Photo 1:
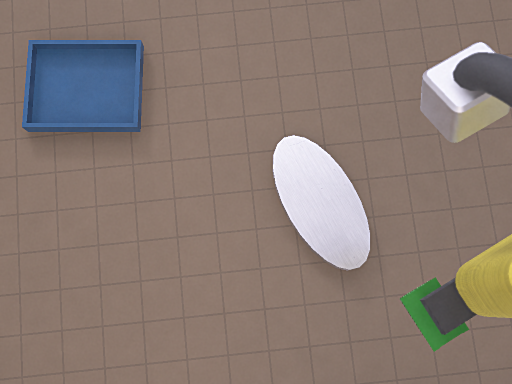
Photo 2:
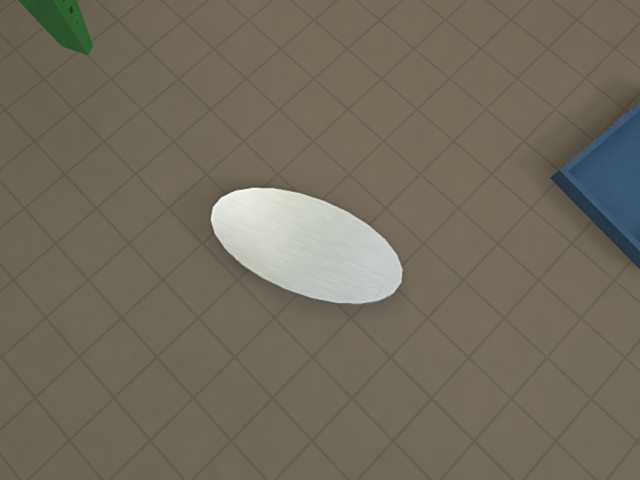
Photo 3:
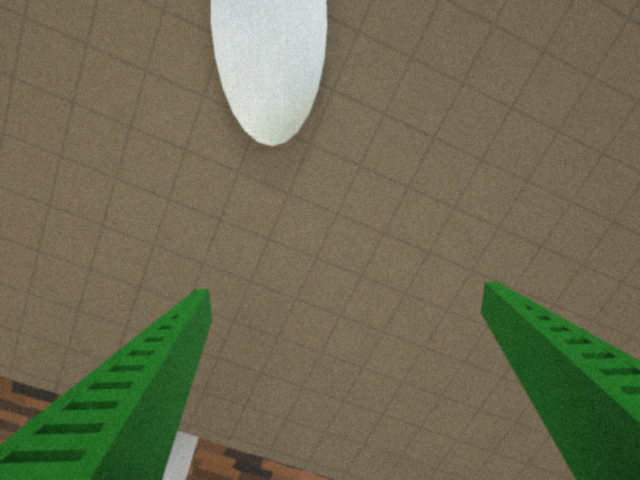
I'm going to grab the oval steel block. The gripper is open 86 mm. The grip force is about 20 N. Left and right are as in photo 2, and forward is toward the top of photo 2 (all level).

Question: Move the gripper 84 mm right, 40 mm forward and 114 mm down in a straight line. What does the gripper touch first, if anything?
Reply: Nothing
